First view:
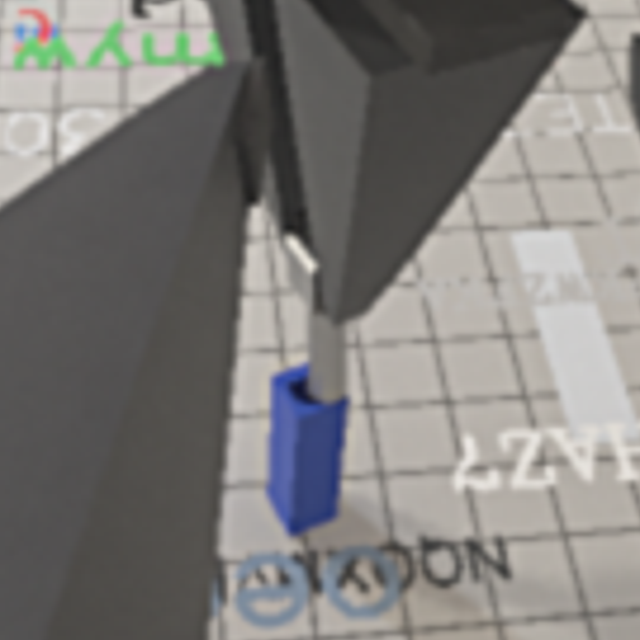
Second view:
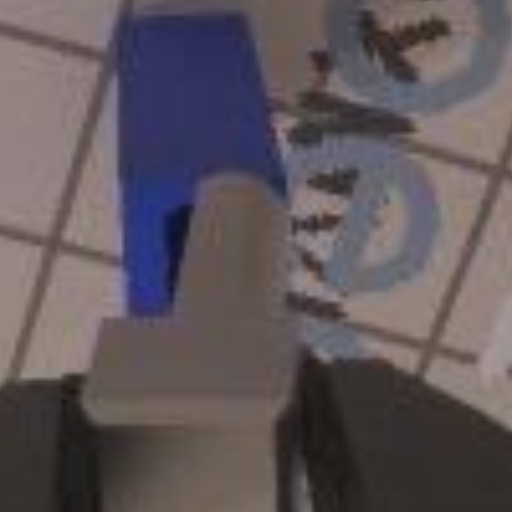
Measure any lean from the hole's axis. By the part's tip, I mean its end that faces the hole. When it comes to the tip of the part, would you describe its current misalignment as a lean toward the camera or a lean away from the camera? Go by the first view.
Toward
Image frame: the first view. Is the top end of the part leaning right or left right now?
Left
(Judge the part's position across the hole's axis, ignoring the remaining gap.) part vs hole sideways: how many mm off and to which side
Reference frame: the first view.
3.8 mm, right
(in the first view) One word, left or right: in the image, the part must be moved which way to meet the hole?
left
